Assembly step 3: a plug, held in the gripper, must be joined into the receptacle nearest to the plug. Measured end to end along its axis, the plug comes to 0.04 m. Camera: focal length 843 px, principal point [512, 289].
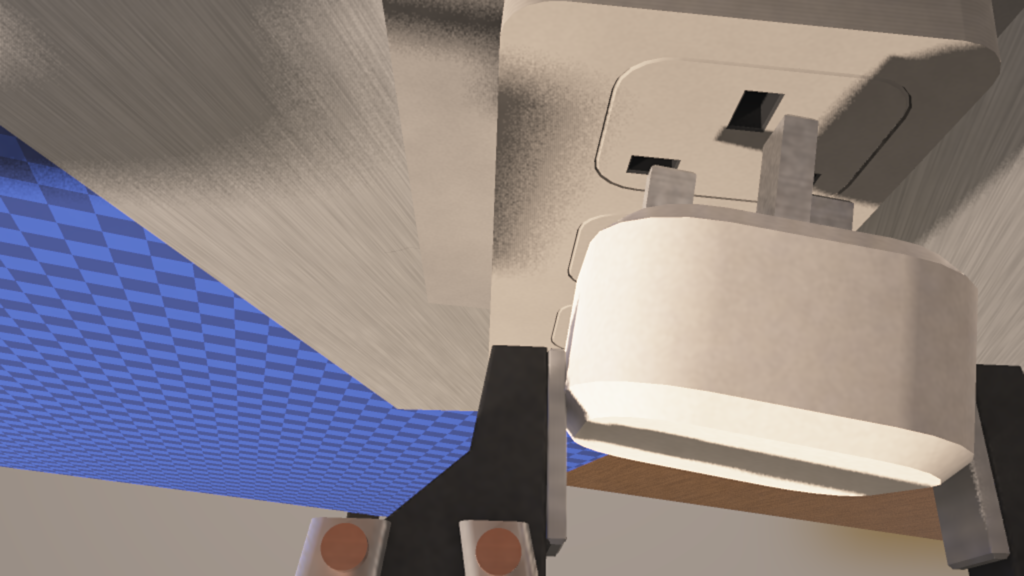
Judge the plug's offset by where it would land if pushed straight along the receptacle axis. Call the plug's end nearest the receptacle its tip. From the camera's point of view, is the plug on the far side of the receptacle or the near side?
The near side
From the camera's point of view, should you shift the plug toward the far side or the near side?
The far side
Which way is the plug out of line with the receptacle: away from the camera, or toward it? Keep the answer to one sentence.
It is out of line toward the camera.
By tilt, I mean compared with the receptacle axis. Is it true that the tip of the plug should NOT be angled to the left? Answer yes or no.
no
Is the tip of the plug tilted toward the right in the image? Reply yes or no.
yes
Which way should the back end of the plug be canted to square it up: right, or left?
It should be canted right.
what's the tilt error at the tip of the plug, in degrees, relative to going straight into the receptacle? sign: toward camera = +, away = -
+3°
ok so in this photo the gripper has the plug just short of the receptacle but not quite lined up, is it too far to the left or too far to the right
too far to the right
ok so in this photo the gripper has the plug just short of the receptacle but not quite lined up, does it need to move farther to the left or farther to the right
farther to the left
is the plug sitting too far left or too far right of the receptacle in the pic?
too far right
